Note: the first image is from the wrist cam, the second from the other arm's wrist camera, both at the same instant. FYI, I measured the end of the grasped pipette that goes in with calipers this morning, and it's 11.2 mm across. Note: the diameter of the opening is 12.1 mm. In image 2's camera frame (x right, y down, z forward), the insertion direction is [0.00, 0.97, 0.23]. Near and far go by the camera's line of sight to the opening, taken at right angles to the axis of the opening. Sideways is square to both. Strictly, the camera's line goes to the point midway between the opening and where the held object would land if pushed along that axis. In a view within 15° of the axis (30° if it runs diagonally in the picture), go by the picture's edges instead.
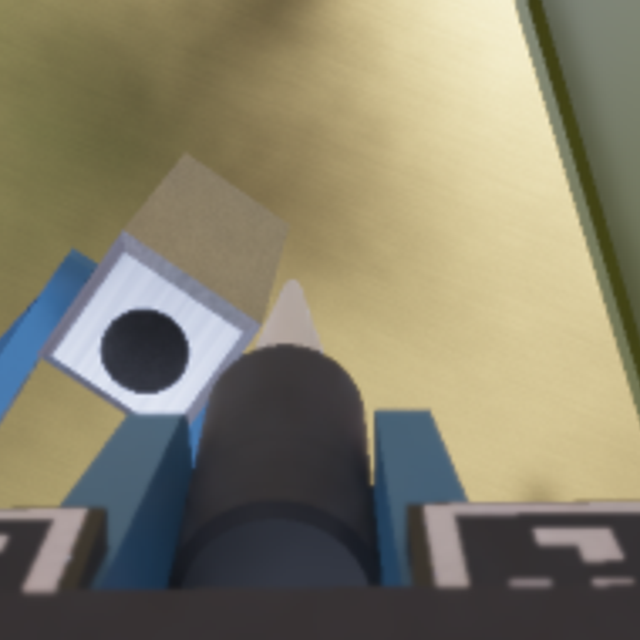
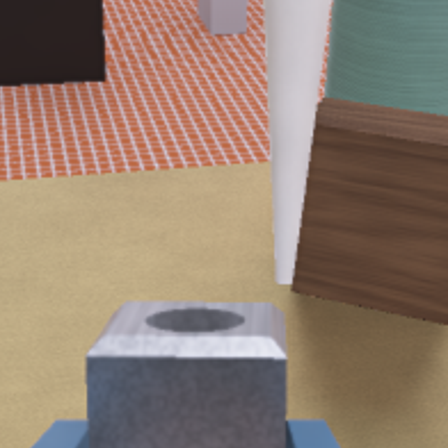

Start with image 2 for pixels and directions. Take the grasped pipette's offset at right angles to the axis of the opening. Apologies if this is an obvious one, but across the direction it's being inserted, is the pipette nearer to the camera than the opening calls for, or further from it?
further
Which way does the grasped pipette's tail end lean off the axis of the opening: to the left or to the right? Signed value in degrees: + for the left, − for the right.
-2
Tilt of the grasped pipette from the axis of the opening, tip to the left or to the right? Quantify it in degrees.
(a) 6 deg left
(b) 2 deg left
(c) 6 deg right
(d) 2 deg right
b
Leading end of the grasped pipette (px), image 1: (292, 288)
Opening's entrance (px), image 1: (144, 351)
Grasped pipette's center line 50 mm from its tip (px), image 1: (285, 413)
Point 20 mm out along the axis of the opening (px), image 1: (119, 399)
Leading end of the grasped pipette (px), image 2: (284, 282)
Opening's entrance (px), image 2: (195, 319)
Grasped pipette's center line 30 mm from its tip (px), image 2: (294, 60)
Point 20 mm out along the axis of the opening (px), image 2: (193, 153)
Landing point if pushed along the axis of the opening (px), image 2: (284, 287)
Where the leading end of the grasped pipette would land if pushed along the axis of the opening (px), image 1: (292, 286)
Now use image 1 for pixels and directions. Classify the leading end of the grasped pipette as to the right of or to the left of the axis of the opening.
Right
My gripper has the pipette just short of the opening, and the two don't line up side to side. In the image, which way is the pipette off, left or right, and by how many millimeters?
Right, 15 mm
